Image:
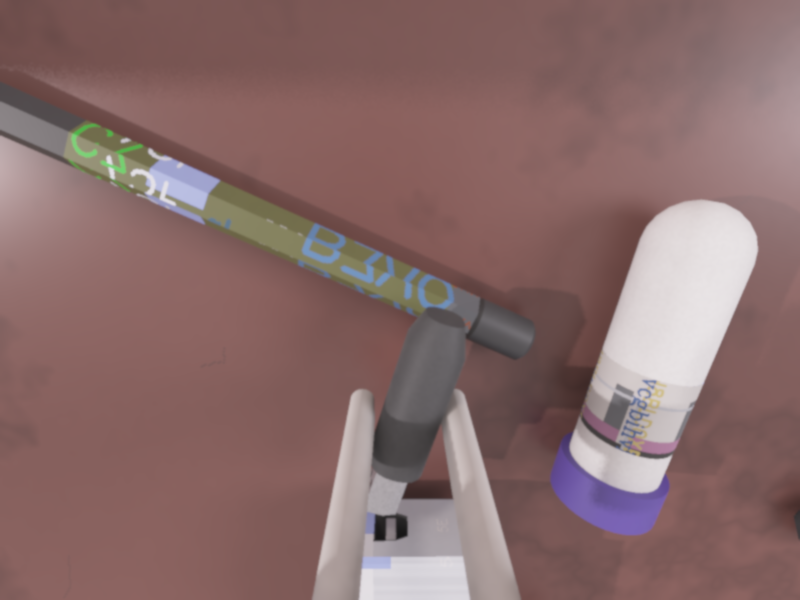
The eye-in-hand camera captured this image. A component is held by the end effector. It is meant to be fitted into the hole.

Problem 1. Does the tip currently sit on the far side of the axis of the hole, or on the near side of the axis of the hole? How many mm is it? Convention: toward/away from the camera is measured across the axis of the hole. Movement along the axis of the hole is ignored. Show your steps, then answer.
Tip at (379, 502), hole at (390, 526)
Gap along the axis ≈ 9.4 mm
Pushed straight in, it lands at (380, 534)
Its miss has a component of 7.9 px to the near side
Scale that way ≈ 3.37 px/mm
Offset = 7.9 / 3.37 = 2.3 mm
Final answer: 2.3 mm to the near side
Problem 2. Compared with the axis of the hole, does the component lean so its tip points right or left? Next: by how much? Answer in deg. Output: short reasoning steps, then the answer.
Tip at (379, 502)
30 mm back along its center line: (419, 390)
If it were straight, that would be at (377, 384)
The difference has a component of 42.2 px right
At about 4.82 px/mm, that's 42.2 / 4.82 = 8.8 mm
Its tail end leans asin(8.8 / 30) = 17° that way, so its tip points left
Final answer: 17° left
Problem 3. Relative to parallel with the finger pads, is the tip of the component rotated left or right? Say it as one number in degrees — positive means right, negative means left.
-17
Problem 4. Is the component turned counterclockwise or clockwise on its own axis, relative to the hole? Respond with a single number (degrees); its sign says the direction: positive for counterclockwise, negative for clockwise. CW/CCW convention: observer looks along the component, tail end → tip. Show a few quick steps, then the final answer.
Across its tip, its midline runs from (364, 498) to (395, 505)
Matched to the hole, that would run from (364, 498) to (395, 505)
So it's rolled about 0°
Final answer: 0
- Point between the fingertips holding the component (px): (407, 407)
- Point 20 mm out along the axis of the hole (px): (390, 456)
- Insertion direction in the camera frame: [0.00, 0.95, 0.32]
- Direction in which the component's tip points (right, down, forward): [-0.29, 0.91, 0.30]
